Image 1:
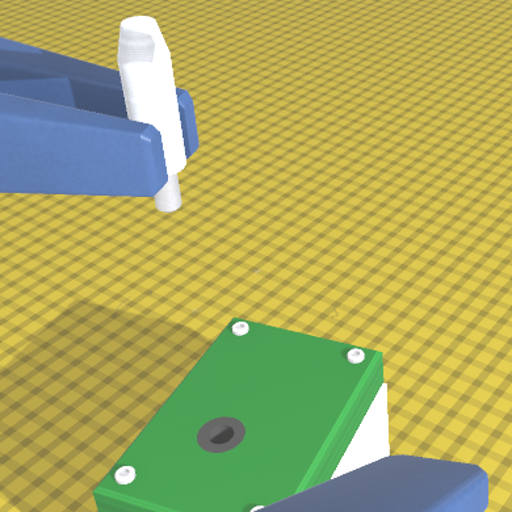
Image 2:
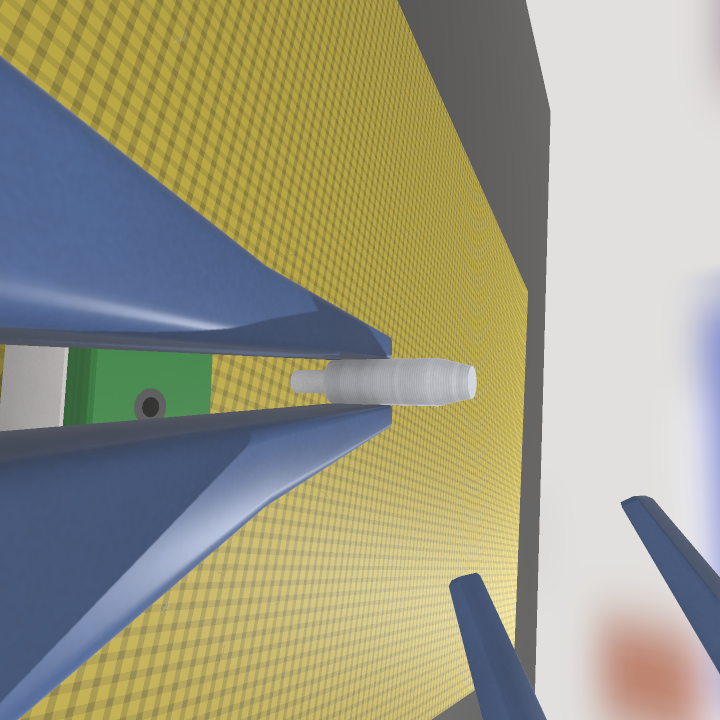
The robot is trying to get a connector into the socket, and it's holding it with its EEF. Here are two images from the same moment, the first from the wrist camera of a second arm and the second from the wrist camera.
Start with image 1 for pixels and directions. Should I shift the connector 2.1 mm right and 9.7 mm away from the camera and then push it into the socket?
Not yet. That move goes the wrong way. Shift the connector 2.1 mm right and 9.7 mm toward the camera. Then guide it straight in.
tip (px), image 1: [169, 207]
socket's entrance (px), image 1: [221, 434]
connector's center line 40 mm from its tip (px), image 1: [140, 36]
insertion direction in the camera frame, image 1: [0.01, 0.84, 0.54]
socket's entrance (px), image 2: [150, 407]
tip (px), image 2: [294, 381]
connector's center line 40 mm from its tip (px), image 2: [458, 382]
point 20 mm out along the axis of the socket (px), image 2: [196, 407]
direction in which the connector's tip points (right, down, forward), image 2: [-0.88, 0.01, 0.47]
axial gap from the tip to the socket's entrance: 60.7 mm
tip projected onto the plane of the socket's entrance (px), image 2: [130, 385]
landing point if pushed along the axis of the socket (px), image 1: [207, 409]
